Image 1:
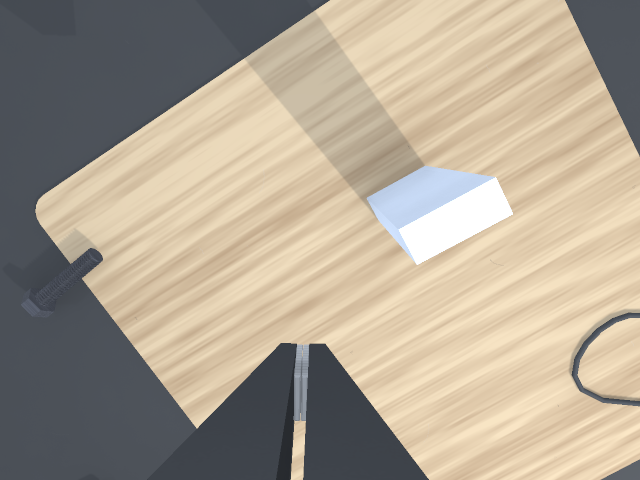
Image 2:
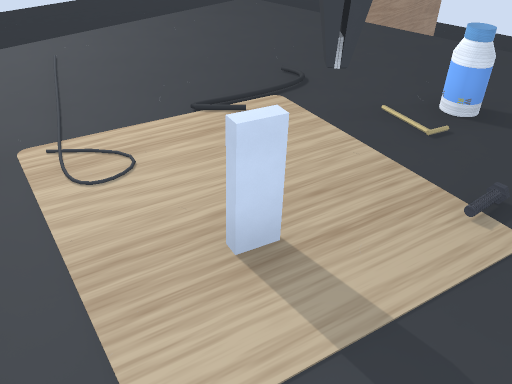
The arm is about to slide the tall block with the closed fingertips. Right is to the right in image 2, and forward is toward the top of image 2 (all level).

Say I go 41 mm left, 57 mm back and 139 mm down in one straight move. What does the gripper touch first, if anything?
The tall block
